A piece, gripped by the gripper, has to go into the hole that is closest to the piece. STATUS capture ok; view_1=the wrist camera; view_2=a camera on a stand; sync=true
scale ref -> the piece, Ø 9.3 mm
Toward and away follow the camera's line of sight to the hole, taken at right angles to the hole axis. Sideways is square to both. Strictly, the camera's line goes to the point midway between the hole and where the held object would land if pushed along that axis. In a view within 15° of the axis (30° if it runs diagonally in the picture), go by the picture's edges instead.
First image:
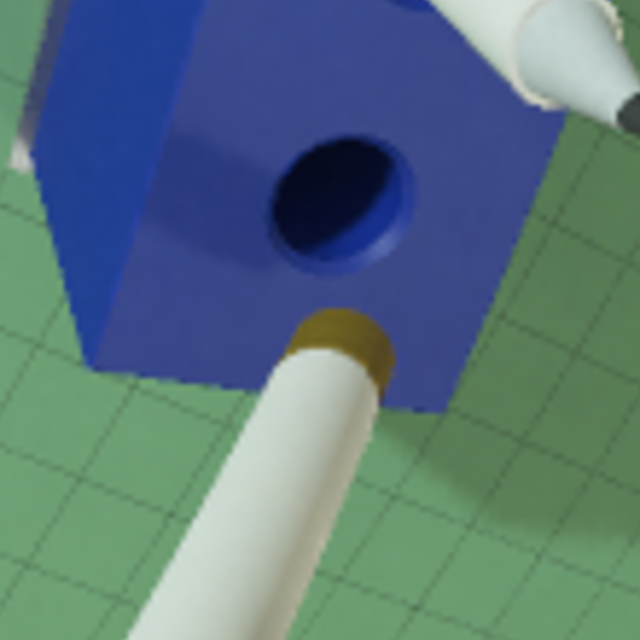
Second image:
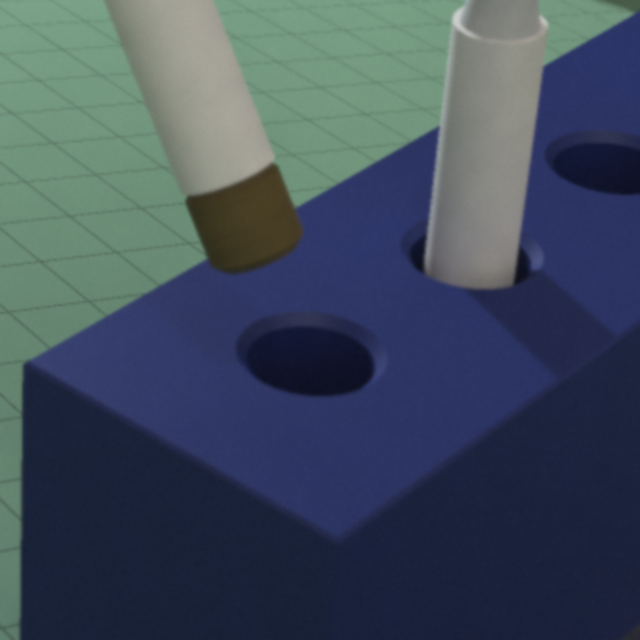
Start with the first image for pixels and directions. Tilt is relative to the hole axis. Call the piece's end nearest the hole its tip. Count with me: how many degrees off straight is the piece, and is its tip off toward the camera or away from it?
19 degrees, away from the camera.

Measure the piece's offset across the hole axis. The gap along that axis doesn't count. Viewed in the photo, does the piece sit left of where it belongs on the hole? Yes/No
Yes

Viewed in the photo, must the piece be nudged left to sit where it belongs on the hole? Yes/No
No

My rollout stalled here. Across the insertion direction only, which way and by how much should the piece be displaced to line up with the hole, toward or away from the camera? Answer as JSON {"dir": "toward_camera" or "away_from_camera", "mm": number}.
{"dir": "toward_camera", "mm": 4}

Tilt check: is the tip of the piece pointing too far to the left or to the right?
right

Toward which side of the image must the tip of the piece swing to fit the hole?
Left

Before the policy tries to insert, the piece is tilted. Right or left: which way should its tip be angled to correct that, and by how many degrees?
Left, 22 degrees
